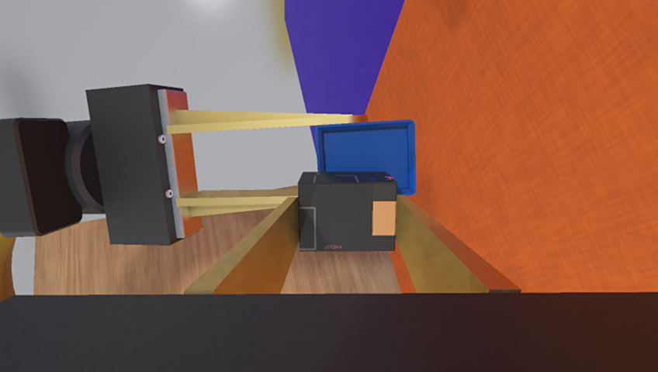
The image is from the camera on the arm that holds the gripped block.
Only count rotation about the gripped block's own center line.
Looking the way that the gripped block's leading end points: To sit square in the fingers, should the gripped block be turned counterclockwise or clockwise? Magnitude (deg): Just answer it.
1.2° counterclockwise

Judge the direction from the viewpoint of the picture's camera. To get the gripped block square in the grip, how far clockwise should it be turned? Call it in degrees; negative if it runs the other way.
-1.2

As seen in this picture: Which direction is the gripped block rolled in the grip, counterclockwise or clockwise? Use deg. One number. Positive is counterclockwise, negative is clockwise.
-1.2
